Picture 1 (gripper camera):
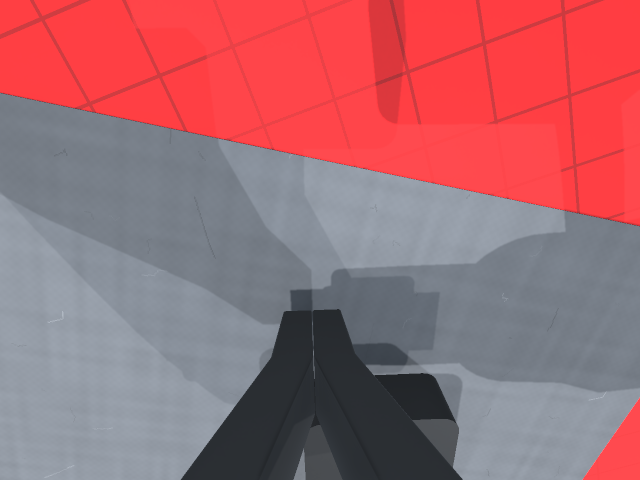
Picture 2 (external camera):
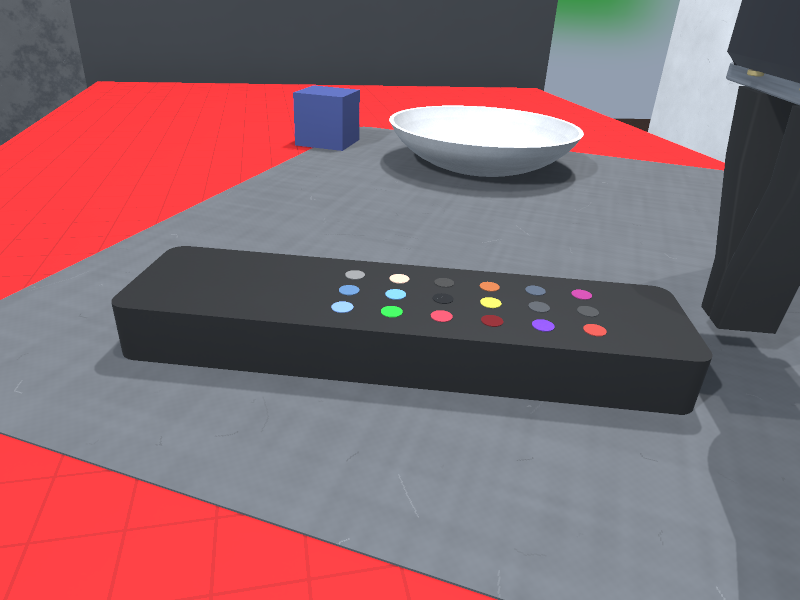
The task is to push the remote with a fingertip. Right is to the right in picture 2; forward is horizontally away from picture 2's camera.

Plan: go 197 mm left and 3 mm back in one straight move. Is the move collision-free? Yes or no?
No
